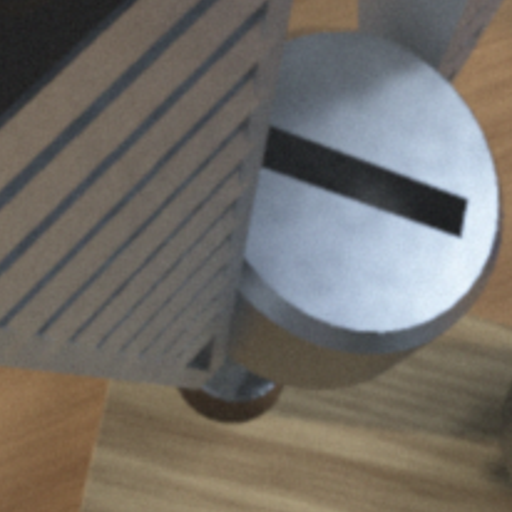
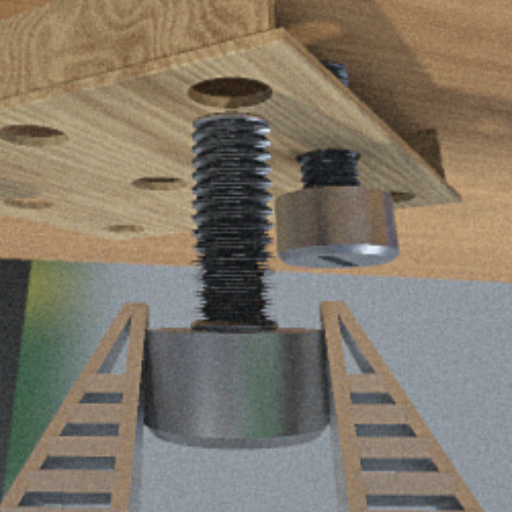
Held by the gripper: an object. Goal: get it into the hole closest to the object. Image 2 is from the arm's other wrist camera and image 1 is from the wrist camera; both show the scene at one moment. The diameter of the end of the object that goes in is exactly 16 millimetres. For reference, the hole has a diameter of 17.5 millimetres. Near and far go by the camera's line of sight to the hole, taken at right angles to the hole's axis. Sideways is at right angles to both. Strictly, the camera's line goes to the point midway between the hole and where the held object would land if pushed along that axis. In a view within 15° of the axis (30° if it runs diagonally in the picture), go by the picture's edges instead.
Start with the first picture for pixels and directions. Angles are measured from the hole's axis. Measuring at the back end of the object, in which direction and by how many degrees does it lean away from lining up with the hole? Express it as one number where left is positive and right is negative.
-4°
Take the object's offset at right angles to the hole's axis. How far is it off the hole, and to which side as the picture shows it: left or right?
0.9 mm to the left
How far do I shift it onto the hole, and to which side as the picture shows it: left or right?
0.9 mm to the right
